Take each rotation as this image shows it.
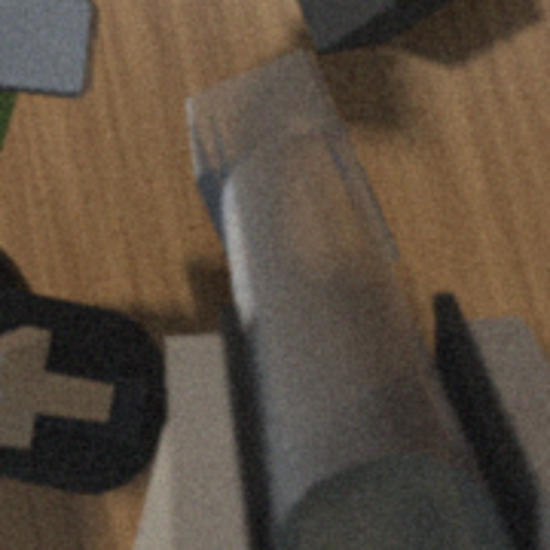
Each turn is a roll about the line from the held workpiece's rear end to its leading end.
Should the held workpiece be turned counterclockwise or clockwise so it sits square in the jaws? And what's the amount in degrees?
clockwise, 19°
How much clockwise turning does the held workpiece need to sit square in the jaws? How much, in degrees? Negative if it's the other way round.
19
